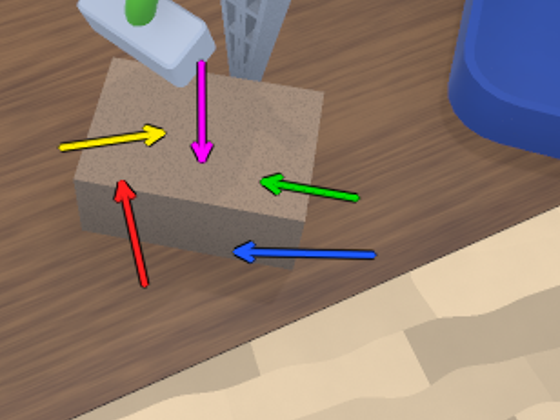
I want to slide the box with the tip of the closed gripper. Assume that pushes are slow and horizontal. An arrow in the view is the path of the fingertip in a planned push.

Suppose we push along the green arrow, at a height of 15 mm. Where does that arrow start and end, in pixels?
From (355, 198) to (264, 181)

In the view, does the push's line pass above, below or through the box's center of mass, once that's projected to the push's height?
Through it

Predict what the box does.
It slides along with almost no turn.
